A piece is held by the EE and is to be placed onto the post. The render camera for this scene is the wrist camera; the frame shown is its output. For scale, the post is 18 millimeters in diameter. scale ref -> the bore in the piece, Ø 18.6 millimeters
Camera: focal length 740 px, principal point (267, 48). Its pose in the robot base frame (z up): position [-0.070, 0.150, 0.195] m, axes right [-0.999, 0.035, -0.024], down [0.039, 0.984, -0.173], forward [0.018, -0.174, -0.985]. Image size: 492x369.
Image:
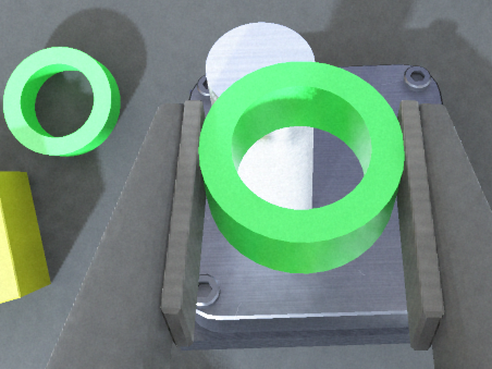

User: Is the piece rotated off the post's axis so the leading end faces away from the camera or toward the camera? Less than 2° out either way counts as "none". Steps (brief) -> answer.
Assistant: If it were straight, the piece would be seen about 27° from end-on
It's seen about 27° from end-on
Its back end leans 27 - 27 = 0°
=> none
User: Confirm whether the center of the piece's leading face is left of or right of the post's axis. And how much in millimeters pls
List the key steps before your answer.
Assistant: Leading end at (300, 181), post at (260, 65)
Gap along the axis ≈ 1.6 mm
Pushed straight on, it lands at (300, 186)
Its miss has a component of 34.1 px right
Scale that way ≈ 6.44 px/mm
Offset = 34.1 / 6.44 = 5.3 mm
=> 5.3 mm right
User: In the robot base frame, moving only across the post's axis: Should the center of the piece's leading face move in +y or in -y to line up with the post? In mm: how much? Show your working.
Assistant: Move right ≈ -5.3 mm, along [-1.00, -0.01, -0.01]
Move away from the camera ≈ 22.2 mm, along [0.01, -0.89, -0.45]
y: -5.3 × -0.01 + 22.2 × -0.89 = -19.7 mm
=> 19.7 mm -y
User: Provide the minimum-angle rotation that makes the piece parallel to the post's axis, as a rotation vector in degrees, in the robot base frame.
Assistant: [0, 1, 0]
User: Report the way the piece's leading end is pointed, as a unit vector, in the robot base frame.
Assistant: [0.01, 0.45, -0.89]
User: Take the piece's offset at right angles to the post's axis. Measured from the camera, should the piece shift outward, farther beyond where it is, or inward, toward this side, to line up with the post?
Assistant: Outward
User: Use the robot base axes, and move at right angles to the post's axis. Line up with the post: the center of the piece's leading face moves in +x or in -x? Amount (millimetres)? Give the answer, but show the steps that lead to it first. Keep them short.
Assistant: Move right ≈ -5.3 mm, along [-1.00, -0.01, -0.01]
Move away from the camera ≈ 22.2 mm, along [0.01, -0.89, -0.45]
x: -5.3 × -1.0 + 22.2 × 0.01 = 5.5 mm
=> 5.5 mm +x
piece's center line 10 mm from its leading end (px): (301, 147)
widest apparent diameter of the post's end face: 109 px
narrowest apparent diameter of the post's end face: 88 px
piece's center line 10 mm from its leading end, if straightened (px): (300, 147)
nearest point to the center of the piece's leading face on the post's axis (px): (259, 59)
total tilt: 1°
